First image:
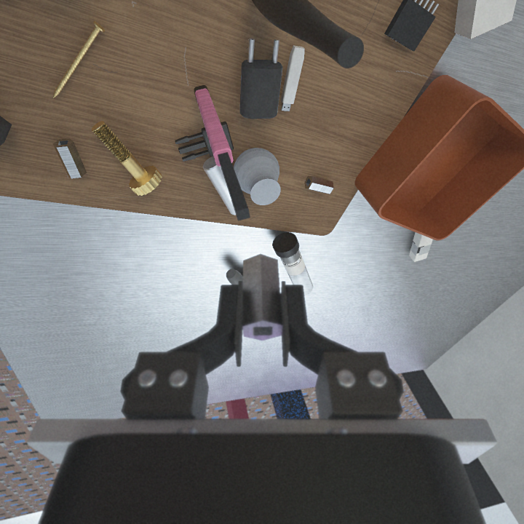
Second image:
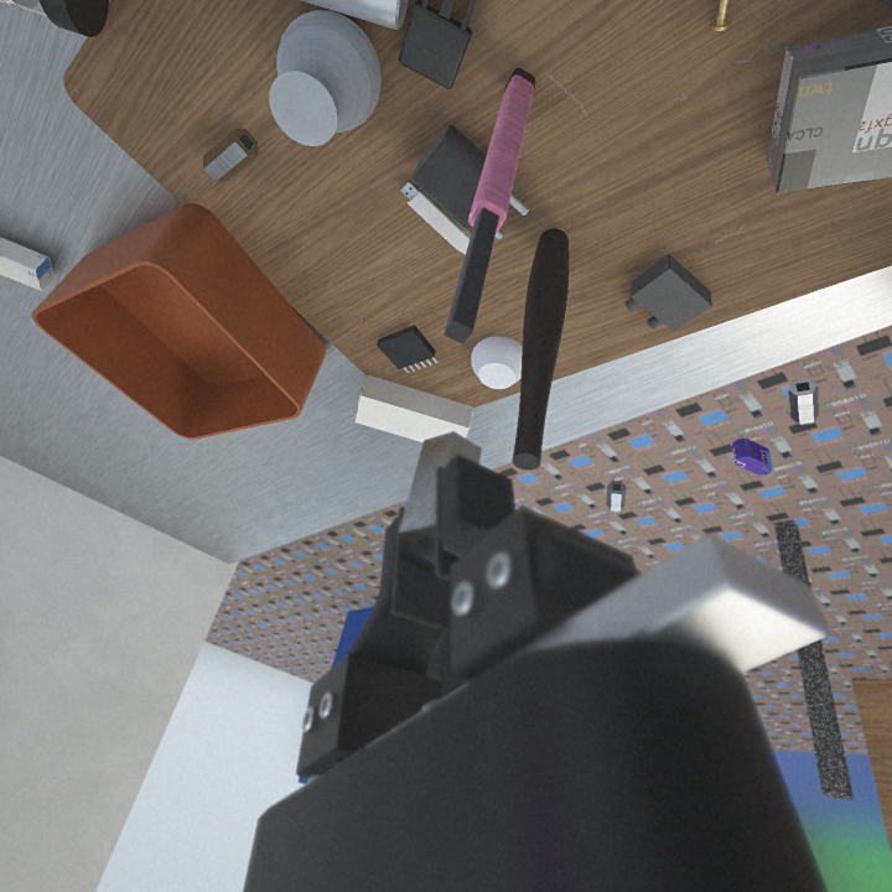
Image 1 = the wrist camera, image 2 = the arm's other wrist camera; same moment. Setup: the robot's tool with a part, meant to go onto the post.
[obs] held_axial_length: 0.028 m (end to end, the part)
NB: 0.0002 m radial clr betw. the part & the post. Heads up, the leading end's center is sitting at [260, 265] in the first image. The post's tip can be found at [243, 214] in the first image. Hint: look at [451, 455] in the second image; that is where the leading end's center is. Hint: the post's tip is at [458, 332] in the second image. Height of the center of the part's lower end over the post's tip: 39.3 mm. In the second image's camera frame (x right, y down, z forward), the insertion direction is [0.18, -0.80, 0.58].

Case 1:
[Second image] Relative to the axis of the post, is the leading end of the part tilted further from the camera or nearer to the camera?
further

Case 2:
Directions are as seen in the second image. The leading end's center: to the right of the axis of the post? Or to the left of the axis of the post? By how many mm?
right, 5.5 mm

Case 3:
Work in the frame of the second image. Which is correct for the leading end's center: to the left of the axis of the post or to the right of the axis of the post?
right

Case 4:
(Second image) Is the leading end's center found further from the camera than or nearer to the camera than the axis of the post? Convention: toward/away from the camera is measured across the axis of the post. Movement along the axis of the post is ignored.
further

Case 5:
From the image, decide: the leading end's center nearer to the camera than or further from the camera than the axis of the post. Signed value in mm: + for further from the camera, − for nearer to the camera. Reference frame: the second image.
1.1

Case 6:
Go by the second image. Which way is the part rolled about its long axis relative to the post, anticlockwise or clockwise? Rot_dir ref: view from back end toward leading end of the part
clockwise

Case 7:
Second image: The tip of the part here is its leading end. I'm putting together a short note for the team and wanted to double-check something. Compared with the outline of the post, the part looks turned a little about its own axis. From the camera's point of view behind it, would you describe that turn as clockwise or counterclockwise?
Clockwise
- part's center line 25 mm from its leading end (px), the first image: [262, 322]
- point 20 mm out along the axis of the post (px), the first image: [252, 242]
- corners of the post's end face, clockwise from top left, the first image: [235, 211], [248, 207], [250, 217], [237, 221]
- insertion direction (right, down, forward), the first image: [-0.25, -0.71, 0.66]
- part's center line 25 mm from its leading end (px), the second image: [435, 538]
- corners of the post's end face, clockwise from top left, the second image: [452, 319], [473, 330], [463, 344], [443, 334]
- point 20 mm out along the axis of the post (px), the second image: [444, 386]
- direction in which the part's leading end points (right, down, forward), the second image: [0.14, -0.64, 0.75]
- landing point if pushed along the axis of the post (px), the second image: [477, 340]
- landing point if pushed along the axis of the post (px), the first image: [240, 205]

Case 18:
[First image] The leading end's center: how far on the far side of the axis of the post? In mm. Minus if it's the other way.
-5.6

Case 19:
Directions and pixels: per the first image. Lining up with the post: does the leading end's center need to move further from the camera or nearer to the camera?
further
